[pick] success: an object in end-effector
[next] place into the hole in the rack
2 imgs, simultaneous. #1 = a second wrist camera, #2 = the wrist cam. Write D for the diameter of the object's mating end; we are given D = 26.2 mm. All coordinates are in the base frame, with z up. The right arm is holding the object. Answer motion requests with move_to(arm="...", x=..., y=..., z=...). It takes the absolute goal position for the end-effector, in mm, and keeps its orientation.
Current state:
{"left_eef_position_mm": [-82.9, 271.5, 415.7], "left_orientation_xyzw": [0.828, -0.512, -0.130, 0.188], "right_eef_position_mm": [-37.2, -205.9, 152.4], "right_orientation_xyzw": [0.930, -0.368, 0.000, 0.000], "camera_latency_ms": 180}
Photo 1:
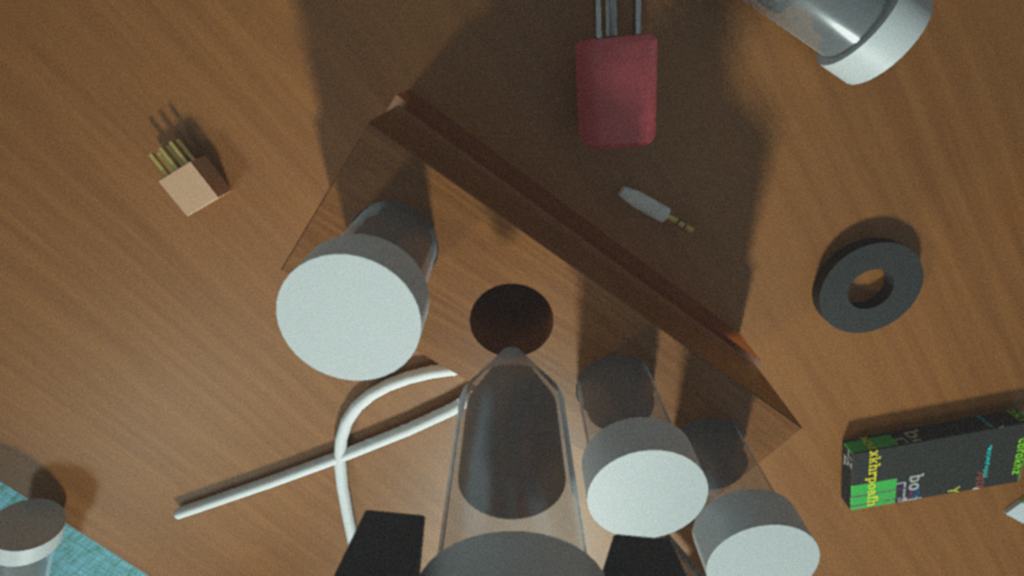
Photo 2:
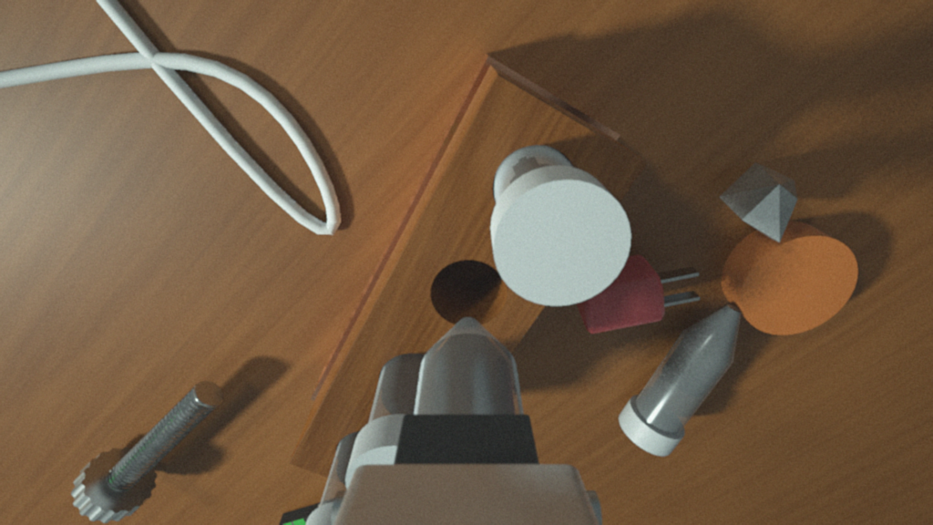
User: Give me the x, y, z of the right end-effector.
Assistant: [-37.2, -205.9, 152.4]
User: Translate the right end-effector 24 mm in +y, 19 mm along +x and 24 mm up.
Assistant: move_to(arm="right", x=-18.2, y=-181.9, z=176.4)
